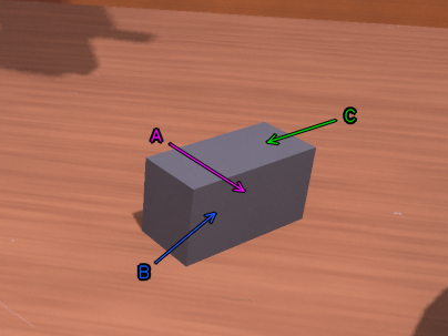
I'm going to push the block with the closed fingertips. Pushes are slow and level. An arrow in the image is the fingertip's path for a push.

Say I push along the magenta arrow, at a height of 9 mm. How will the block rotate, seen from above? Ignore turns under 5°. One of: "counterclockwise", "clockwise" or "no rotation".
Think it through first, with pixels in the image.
The push goes from (170, 144) to (243, 190).
In the image, it goes mostly right.
The center of mass is at (227, 189). Projected to the push's height, it's at (225, 205).
The push's line passes above the center of mass.
Pushing right, above the center of mass, turns it clockwise.
Answer: clockwise
